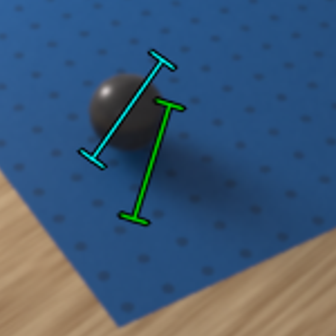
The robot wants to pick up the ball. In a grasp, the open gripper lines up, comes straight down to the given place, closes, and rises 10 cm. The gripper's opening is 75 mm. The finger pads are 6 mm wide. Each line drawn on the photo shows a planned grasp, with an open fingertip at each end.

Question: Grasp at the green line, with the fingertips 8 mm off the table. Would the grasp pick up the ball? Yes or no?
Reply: No
